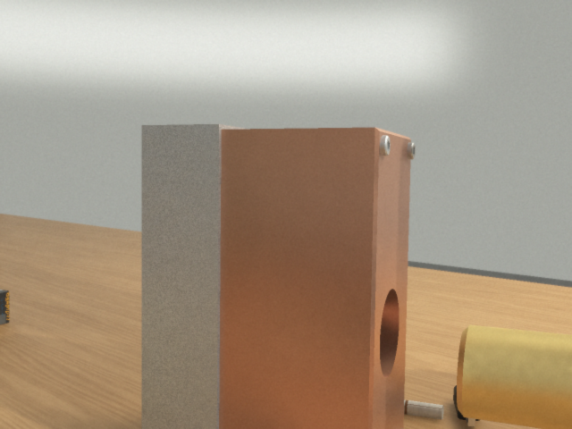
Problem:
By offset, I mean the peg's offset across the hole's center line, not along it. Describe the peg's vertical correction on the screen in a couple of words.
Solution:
Move it up
